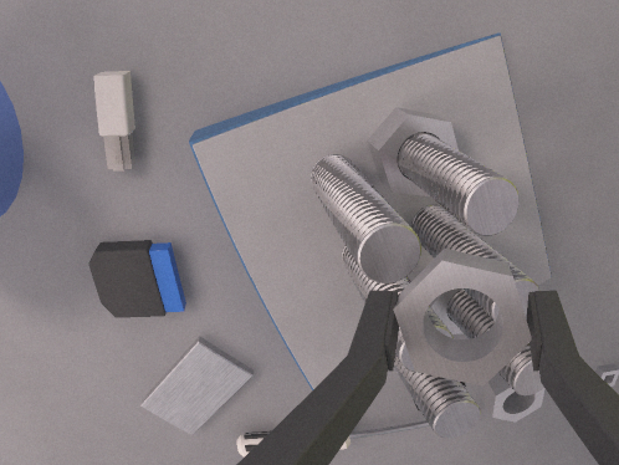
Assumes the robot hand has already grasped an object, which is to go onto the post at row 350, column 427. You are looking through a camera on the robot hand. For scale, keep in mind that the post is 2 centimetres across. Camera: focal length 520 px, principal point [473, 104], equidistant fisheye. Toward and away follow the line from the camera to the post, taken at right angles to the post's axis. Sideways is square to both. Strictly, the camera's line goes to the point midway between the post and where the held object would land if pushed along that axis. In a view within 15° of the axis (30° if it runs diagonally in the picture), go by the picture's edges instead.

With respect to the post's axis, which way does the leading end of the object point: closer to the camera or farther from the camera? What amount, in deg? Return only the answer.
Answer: farther, 27°
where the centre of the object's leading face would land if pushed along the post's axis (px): [446, 288]

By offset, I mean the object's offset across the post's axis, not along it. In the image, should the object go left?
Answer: Yes

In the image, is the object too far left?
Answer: No
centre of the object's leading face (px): [463, 306]
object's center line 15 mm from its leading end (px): [463, 323]
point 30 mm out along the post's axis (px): [469, 407]
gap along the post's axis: 11.7 mm

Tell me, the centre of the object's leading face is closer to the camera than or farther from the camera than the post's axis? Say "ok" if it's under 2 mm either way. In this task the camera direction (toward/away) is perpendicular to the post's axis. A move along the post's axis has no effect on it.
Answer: closer

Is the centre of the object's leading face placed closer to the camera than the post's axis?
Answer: yes
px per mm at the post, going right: 3.0

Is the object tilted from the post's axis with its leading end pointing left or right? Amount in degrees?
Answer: right, 14°

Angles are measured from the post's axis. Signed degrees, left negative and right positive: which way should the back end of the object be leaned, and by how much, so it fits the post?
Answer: +14°
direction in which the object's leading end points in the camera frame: [-0.02, 0.09, 1.00]
